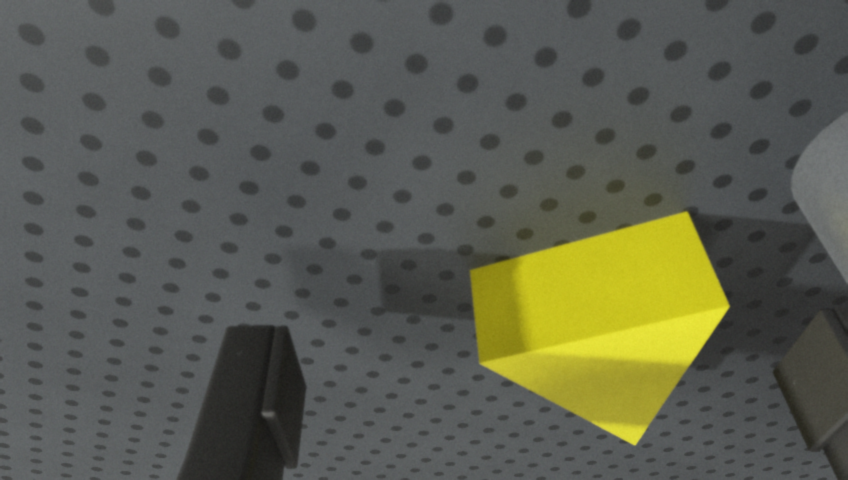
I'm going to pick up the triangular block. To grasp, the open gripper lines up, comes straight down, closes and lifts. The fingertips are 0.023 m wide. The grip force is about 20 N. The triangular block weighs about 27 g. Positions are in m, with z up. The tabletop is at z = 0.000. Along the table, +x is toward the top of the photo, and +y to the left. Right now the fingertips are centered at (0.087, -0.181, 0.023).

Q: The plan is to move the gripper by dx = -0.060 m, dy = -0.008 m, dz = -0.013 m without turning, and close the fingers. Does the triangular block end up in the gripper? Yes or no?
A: No

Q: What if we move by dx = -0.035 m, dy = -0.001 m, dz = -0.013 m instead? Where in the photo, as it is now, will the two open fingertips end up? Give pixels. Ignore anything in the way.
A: (327, 386) and (715, 374)

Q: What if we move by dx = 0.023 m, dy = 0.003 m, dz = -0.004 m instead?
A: (266, 267) and (824, 250)
